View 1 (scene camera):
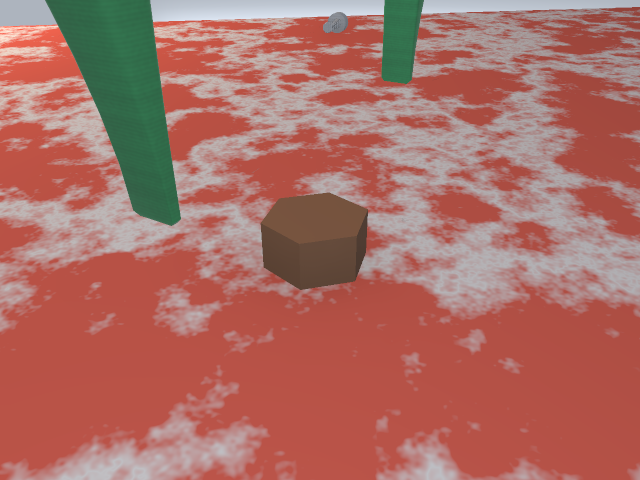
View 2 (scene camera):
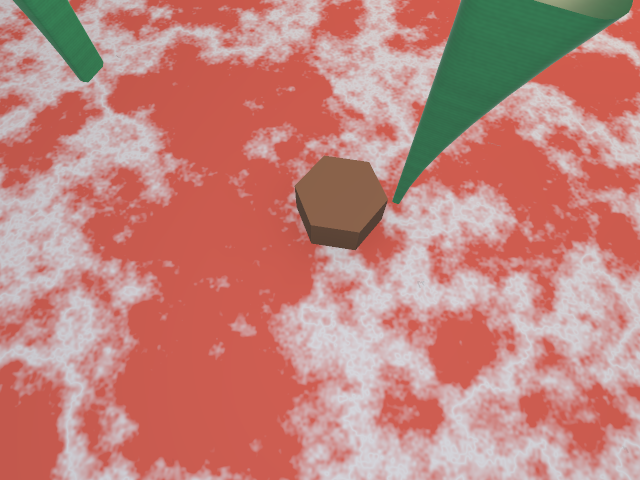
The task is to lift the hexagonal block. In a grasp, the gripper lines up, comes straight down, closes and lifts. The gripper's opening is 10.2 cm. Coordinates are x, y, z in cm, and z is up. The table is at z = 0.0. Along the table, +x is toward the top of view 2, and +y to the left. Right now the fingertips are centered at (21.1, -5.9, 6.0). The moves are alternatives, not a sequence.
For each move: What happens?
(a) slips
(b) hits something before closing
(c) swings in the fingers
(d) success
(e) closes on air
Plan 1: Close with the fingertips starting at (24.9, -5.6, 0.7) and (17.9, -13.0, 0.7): d
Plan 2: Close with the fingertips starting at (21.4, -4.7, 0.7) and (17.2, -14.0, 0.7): a
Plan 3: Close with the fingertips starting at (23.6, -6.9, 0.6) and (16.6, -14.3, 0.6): d
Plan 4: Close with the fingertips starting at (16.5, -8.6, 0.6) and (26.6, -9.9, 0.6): d
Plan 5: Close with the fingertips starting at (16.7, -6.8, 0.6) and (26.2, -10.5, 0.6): d
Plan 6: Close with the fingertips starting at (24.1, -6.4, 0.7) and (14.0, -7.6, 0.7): e
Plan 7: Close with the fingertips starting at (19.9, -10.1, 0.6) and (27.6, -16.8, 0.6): b
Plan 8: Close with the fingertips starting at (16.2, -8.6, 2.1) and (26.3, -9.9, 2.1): e
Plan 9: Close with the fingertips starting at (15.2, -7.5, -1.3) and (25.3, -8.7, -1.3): b
